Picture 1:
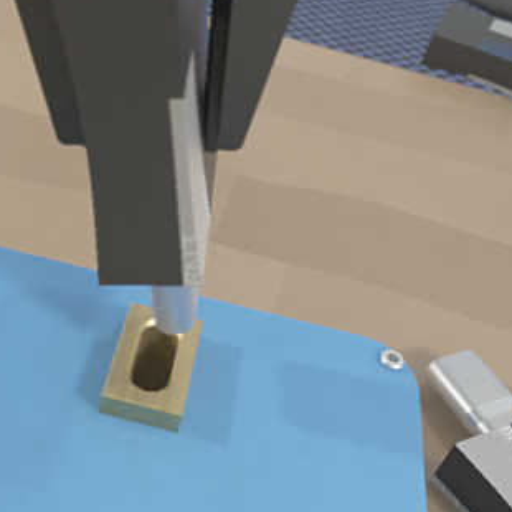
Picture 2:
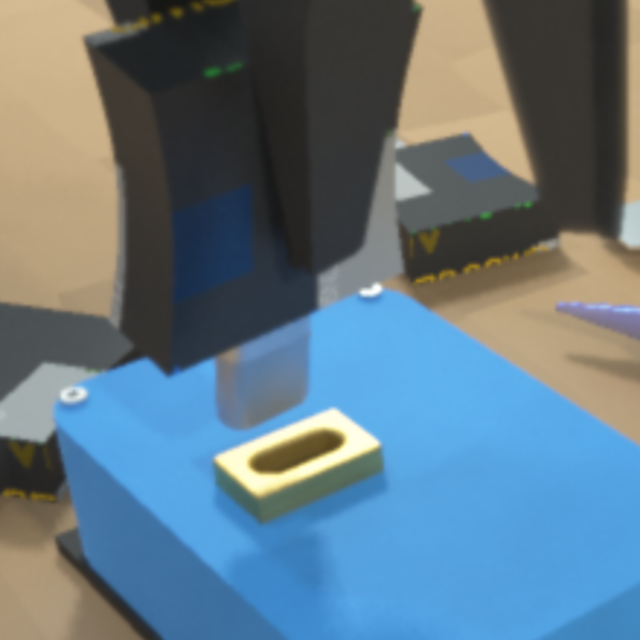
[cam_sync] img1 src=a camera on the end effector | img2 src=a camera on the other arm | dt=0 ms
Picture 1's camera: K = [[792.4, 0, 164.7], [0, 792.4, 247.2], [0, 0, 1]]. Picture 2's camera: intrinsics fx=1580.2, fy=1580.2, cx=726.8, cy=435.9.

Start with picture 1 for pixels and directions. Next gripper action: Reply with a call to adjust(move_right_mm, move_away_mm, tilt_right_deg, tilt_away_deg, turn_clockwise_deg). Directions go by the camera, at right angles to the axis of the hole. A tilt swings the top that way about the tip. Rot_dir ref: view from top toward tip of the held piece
adjust(-1.9, -3.9, 14, -2, 4)
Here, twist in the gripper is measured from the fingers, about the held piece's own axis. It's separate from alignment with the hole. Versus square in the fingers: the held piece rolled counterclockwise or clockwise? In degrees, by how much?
Clockwise, 6.5°
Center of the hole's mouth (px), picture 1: (155, 354)
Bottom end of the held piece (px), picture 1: (177, 304)
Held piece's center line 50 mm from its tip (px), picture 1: (150, 39)
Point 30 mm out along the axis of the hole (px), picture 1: (182, 231)
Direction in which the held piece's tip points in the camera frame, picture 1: [0.09, 0.78, 0.62]
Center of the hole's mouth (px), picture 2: (297, 450)
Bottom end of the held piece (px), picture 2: (263, 404)
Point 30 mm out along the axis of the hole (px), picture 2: (277, 290)
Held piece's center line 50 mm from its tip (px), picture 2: (261, 148)
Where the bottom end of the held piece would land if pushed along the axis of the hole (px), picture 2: (270, 454)
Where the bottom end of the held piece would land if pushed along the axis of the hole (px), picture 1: (169, 340)
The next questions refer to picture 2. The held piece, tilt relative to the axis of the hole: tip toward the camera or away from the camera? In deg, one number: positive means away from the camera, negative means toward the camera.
12.9
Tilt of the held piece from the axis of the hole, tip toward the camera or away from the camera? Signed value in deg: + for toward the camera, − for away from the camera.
-12.9
